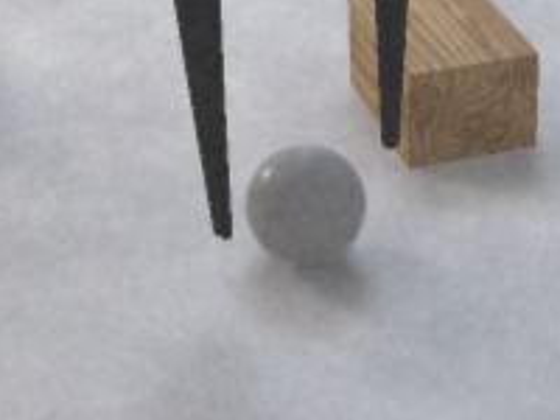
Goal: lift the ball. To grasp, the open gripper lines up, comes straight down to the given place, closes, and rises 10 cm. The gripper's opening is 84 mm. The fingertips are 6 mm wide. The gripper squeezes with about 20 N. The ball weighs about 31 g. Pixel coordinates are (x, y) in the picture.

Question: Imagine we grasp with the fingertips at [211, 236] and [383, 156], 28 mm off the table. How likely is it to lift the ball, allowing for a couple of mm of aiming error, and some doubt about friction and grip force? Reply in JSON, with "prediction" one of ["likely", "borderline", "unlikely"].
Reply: {"prediction": "likely"}
